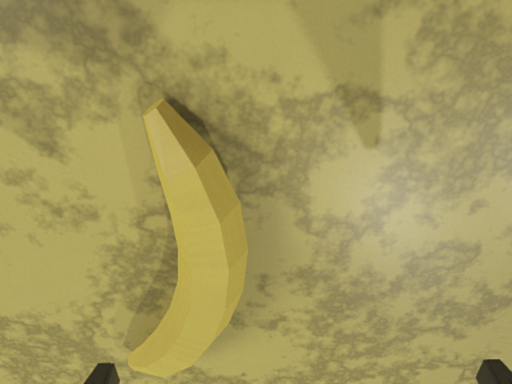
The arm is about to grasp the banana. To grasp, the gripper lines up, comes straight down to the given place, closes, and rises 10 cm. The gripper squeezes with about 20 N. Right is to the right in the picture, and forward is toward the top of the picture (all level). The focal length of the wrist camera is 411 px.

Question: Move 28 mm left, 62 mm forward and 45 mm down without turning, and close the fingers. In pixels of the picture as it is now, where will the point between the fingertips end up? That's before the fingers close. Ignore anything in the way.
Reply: [203, 107]

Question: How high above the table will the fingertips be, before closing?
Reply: 16 mm

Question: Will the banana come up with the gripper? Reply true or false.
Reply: false

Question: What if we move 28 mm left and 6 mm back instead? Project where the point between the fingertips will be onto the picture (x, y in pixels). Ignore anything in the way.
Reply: [200, 382]

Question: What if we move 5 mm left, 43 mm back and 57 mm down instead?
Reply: [270, 313]
